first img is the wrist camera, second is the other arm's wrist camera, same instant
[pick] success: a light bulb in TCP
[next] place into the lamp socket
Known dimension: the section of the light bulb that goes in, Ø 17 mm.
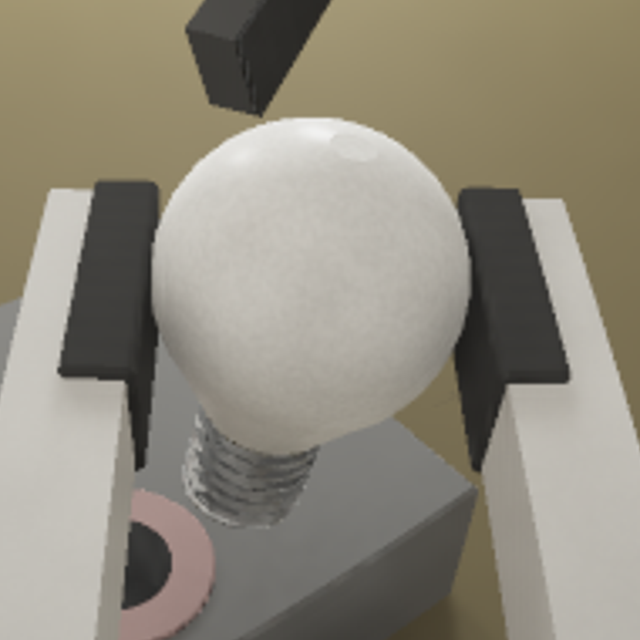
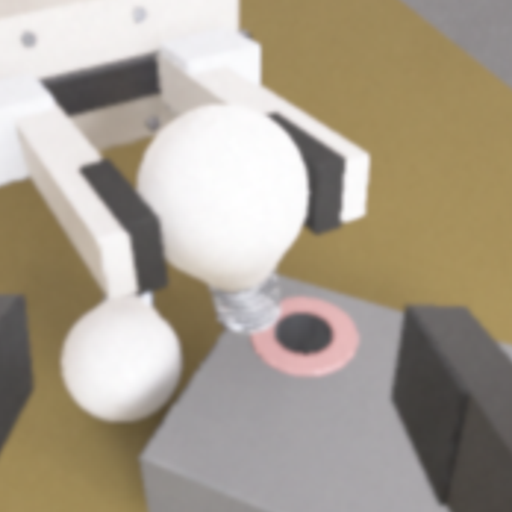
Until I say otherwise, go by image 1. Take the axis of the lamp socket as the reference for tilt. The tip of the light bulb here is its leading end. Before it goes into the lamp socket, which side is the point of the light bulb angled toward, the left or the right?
It's angled toward the left.

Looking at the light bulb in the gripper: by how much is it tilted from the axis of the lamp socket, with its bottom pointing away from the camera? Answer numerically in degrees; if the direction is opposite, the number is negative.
+2

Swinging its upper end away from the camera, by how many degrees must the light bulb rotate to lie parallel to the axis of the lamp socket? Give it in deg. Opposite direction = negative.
+2
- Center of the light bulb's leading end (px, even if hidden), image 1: (240, 484)
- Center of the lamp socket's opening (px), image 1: (114, 563)
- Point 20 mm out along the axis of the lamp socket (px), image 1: (102, 480)
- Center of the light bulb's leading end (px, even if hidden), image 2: (250, 310)
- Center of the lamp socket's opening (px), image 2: (303, 332)
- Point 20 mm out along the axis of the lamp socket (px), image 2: (309, 280)
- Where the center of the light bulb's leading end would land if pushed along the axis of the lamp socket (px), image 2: (248, 358)
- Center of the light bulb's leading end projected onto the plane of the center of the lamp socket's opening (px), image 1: (239, 560)

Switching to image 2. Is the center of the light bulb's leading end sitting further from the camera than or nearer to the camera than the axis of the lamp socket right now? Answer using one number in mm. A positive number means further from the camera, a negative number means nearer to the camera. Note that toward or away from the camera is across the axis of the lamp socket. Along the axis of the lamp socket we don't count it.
-11.5

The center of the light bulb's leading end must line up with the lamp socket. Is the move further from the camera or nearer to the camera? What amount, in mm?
Further, 11.5 mm
